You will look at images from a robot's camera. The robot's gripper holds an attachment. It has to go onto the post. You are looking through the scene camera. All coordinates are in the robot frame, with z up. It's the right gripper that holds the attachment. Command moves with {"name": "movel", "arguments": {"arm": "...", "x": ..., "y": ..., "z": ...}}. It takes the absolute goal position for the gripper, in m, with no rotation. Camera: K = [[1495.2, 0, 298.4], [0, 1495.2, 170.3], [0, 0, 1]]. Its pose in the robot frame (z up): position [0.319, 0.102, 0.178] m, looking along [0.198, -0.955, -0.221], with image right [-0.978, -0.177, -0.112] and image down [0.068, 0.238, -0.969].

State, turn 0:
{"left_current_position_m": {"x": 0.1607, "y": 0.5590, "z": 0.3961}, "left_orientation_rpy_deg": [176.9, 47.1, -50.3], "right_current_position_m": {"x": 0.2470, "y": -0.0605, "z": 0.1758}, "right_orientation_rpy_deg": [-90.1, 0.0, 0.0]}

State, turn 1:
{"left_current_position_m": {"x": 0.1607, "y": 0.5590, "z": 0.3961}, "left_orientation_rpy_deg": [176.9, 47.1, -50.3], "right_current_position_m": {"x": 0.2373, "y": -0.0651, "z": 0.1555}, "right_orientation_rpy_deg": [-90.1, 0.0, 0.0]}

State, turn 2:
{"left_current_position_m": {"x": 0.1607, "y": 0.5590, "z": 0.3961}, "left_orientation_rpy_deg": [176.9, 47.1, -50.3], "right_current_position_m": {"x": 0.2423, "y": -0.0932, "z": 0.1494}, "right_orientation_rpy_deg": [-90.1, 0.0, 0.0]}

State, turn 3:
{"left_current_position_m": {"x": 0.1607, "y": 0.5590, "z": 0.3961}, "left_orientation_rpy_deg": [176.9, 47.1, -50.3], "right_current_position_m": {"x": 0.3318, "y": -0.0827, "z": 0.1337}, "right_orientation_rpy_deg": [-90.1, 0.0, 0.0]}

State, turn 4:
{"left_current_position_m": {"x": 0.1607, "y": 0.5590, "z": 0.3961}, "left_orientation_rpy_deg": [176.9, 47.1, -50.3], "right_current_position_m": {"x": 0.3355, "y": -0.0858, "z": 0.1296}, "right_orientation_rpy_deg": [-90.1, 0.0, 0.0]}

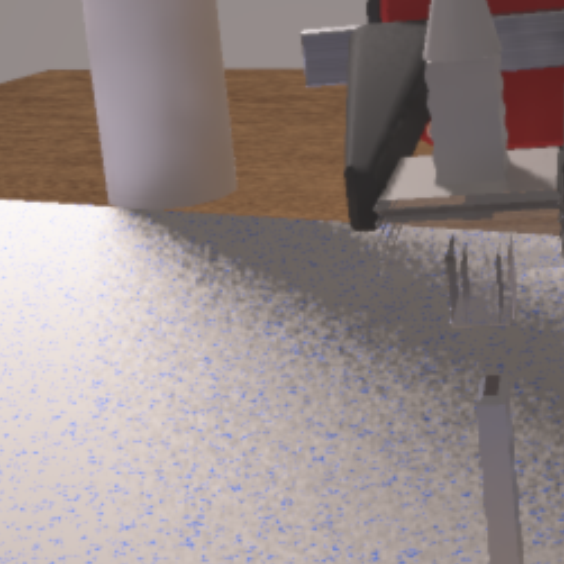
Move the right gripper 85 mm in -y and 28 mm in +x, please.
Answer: {"name": "movel", "arguments": {"arm": "right", "x": 0.3635, "y": -0.1708, "z": 0.1296}}
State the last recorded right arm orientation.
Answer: [-90.1, 0.0, 0.0]
